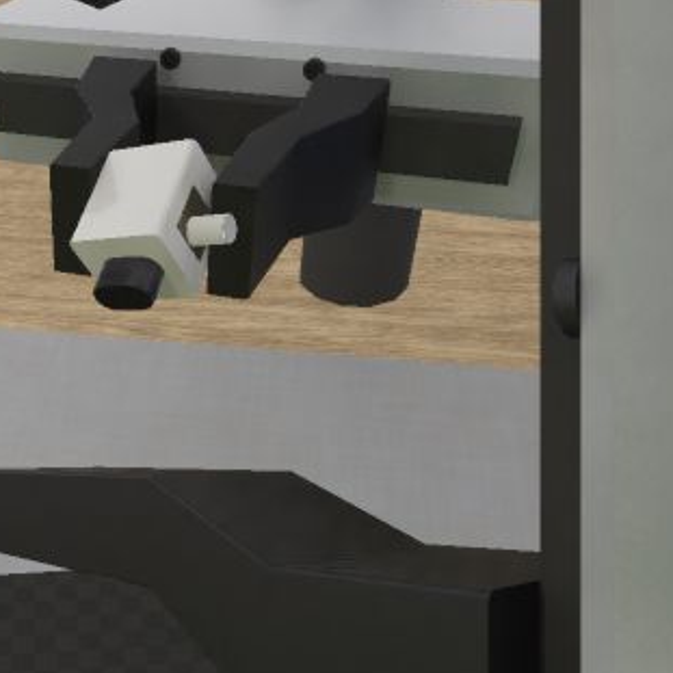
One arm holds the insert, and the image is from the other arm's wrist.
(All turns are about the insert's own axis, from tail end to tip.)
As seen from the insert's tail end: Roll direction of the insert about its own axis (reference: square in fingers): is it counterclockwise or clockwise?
Clockwise

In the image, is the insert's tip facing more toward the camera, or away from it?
Toward

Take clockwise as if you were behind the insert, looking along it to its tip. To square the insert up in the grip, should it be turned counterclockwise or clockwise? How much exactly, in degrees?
Counterclockwise, 19°
